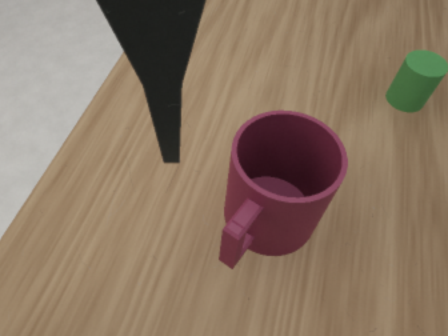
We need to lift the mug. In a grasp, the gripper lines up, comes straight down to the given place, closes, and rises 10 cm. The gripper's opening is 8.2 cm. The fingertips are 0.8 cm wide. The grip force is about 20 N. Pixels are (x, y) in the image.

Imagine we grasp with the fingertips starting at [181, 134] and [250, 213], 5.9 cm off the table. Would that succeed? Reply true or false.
false
